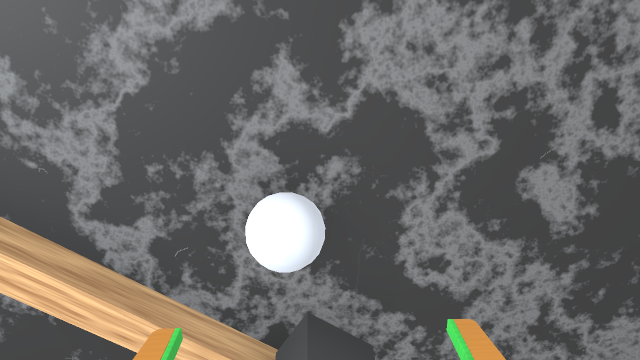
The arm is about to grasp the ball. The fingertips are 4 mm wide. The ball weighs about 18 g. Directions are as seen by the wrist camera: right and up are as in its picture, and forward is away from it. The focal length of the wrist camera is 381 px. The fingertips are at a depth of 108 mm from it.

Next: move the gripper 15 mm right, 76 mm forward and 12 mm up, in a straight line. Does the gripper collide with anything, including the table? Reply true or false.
true

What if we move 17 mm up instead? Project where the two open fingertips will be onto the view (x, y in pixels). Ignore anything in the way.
[182, 273] and [446, 265]

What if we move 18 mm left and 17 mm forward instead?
[146, 312] and [376, 305]

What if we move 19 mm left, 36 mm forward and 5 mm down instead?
[167, 307] and [366, 301]
